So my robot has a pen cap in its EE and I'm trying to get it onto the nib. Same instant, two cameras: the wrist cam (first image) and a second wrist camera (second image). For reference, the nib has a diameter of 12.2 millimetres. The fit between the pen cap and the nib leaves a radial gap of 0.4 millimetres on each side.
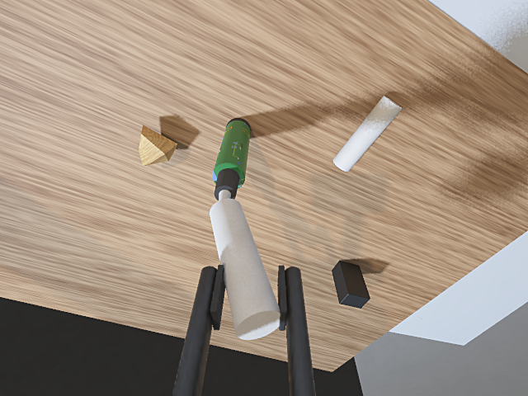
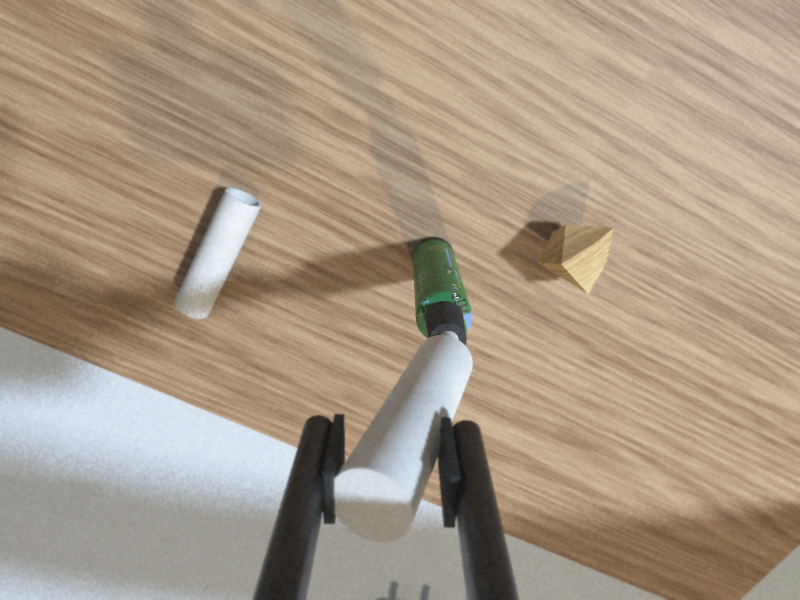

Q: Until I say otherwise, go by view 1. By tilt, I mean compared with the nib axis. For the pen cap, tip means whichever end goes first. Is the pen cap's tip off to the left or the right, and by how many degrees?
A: The left, 17°
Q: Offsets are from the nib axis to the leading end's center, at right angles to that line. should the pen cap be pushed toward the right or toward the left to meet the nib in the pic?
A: toward the left
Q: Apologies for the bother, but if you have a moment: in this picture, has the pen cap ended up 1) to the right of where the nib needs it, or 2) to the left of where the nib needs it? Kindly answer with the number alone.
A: 1
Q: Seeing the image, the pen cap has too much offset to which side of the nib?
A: The right
